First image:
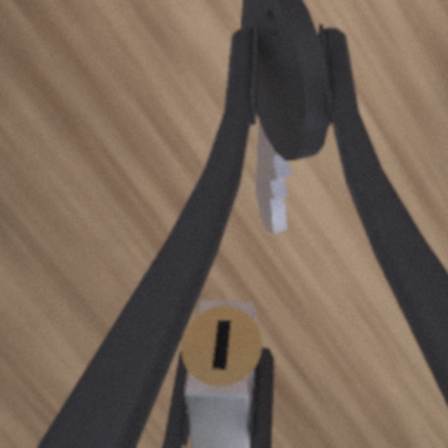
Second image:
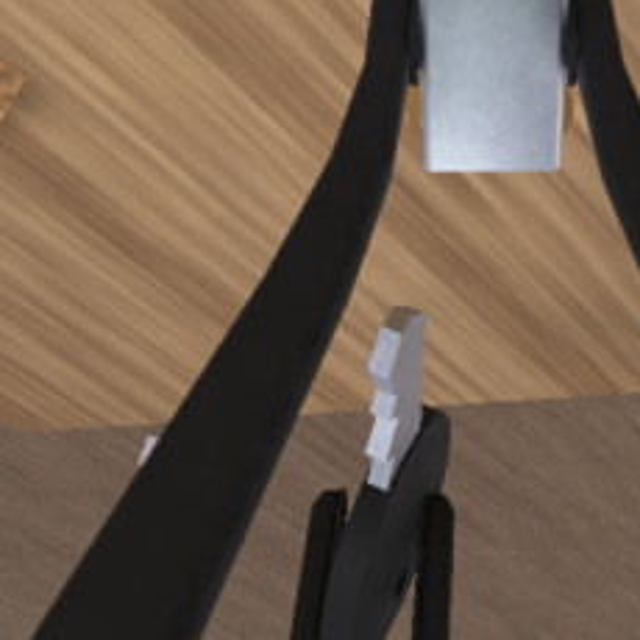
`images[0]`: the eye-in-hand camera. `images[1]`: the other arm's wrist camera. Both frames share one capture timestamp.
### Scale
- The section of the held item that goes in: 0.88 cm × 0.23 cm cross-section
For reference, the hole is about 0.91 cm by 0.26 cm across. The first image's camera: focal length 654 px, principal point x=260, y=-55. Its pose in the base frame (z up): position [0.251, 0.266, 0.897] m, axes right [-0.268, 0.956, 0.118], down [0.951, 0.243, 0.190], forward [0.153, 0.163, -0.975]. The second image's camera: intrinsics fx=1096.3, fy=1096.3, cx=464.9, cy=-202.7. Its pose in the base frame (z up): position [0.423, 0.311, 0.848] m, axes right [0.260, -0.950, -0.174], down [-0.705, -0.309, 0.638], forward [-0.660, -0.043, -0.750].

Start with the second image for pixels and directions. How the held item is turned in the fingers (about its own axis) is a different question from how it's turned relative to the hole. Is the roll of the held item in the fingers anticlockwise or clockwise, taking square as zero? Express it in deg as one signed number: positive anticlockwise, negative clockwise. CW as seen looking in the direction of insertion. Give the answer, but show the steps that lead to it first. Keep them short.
Across its tip, its midline runs from x=387, y=315 to x=408, y=324
Square in the fingers, that would run from x=386, y=319 to x=409, y=320
So it's rolled about 21° anticlockwise
=> +21
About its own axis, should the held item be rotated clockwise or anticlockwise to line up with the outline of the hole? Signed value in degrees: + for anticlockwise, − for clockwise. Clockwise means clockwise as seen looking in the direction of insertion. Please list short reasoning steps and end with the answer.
Across its tip, its midline runs from x=387, y=315 to x=408, y=324
Matched to the hole, that would run from x=386, y=319 to x=409, y=320
So it's rolled about 23° anticlockwise
=> -23
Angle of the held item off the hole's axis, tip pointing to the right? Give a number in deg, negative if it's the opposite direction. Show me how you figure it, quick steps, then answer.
Tip at x=397, y=320
30 mm back along its center line: x=391, y=514
If it were straight, that would be at x=404, y=512
The difference has a component of 12.8 px to the left
At about 8.95 px/mm, that's 12.8 / 8.95 = 1.4 mm
Its back end leans asin(1.4 / 30) = 3° that way, so its tip points to the right
=> +3
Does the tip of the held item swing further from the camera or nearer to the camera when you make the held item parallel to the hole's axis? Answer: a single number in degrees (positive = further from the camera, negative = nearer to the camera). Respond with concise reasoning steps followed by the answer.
Tip at x=397, y=320
30 mm back along its center line: x=391, y=514
If it were straight, that would be at x=404, y=512
The difference has a component of 2.1 px nearer to the camera
At about 8.98 px/mm, that's 2.1 / 8.98 = 0.2 mm
Its back end leans asin(0.2 / 30) = 0° that way
=> 0
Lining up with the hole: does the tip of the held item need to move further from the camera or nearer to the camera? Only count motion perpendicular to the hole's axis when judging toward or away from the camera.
Nearer
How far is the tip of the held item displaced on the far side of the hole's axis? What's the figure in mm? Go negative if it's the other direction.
+2.8
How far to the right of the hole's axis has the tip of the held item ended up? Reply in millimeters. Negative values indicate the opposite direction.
-8.8
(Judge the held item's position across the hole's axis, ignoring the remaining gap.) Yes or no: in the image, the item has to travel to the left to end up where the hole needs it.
No
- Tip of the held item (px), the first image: x=270, y=222
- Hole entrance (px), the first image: x=221, y=344
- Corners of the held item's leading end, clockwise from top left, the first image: x=261, y=218, x=273, y=214, x=279, y=227, x=266, y=231
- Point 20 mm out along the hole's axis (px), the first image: x=217, y=272
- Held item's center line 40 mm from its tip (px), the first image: x=282, y=23
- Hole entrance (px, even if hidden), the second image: x=489, y=101
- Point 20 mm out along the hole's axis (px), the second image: x=487, y=269
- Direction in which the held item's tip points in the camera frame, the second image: [0.05, -0.92, -0.40]
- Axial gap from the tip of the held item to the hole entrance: 29.7 mm
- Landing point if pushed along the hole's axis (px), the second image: x=389, y=82
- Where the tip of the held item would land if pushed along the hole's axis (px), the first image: x=270, y=332
